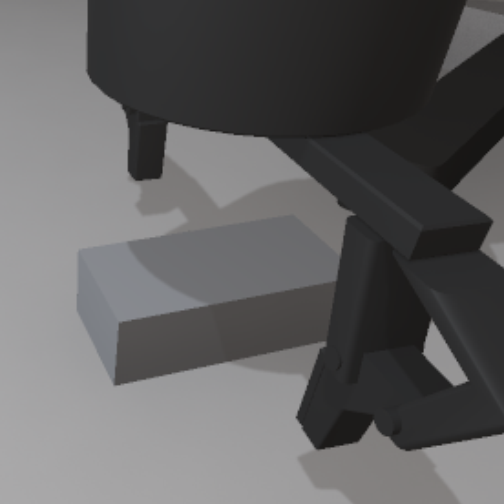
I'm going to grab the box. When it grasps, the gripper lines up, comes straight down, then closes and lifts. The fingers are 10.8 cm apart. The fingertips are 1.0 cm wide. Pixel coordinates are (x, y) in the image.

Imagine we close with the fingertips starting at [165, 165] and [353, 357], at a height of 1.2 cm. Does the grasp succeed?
Yes.
